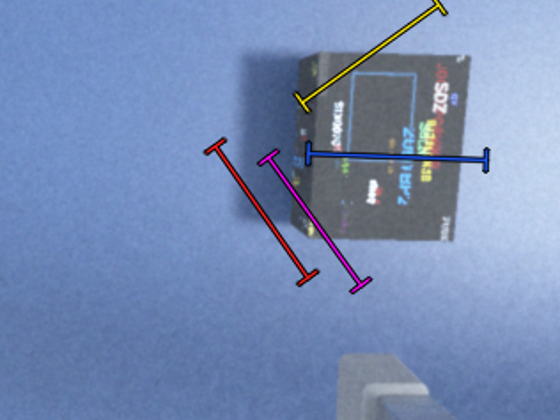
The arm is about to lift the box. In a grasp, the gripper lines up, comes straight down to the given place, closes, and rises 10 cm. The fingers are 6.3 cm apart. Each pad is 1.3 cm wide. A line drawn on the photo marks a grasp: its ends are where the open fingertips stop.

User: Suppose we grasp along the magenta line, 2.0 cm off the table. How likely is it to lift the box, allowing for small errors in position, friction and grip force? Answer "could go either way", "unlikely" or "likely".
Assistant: unlikely
